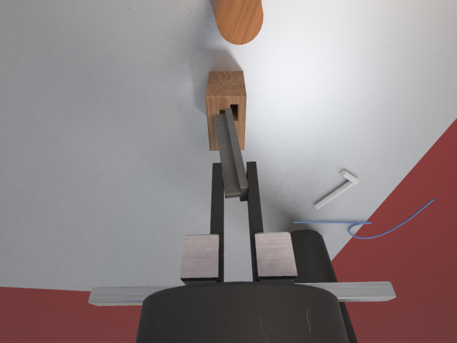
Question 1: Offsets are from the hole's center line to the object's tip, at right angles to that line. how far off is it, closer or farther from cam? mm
closer, 1 mm
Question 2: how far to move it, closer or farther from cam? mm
farther, 1 mm
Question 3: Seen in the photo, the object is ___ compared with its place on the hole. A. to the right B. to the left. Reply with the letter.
B
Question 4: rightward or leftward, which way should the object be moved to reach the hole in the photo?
rightward
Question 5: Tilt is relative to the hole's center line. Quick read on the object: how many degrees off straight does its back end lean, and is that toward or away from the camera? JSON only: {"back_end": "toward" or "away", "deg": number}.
{"back_end": "away", "deg": 5}
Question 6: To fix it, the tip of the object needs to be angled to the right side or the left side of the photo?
It needs to be angled to the right side.
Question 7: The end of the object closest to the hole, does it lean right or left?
It leans left.
